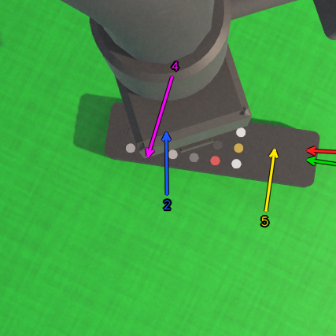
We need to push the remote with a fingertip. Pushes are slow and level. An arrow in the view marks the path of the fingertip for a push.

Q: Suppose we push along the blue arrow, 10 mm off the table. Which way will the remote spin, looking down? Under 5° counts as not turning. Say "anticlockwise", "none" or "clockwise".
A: clockwise
